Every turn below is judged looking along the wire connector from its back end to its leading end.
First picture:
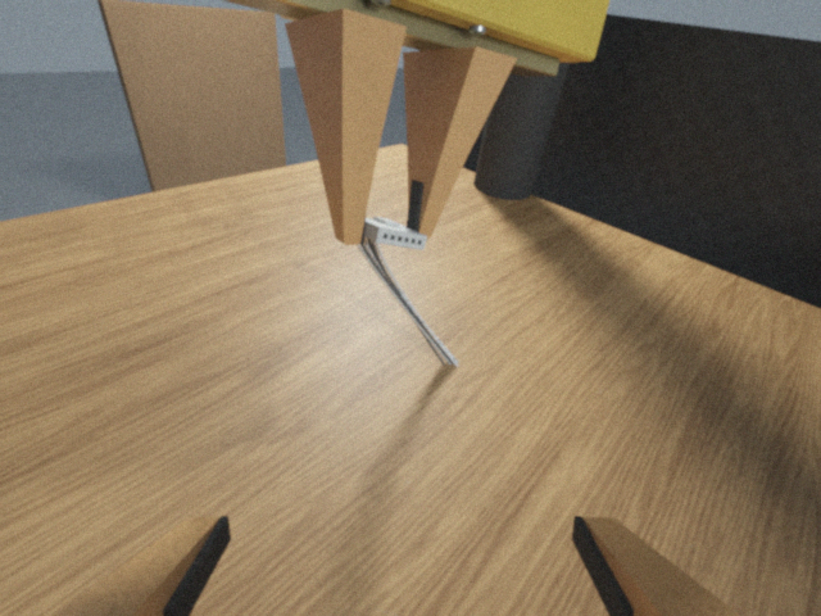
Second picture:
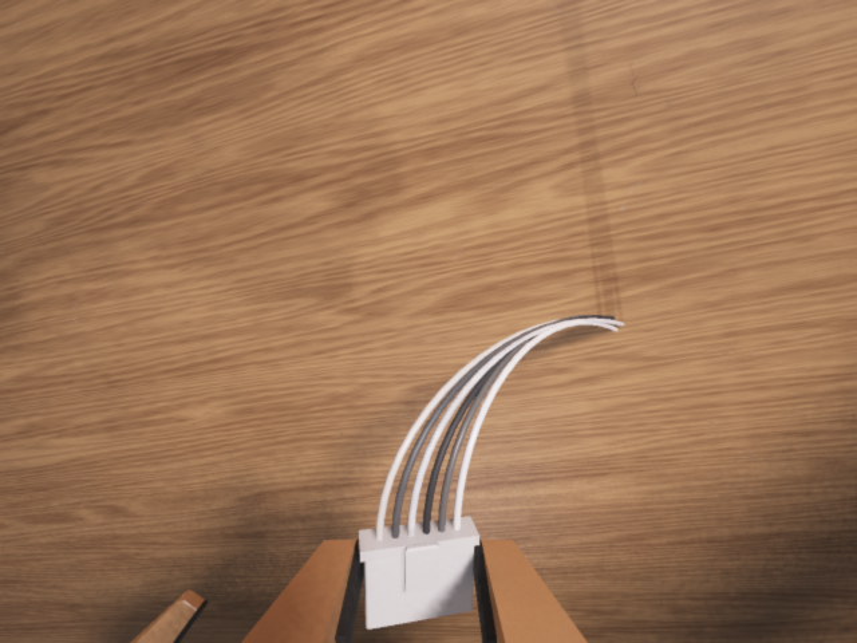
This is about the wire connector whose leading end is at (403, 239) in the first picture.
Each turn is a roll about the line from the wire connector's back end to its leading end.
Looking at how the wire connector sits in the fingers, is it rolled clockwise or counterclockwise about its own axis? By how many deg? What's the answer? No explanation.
counterclockwise, 12°

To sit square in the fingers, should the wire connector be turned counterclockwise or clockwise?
clockwise
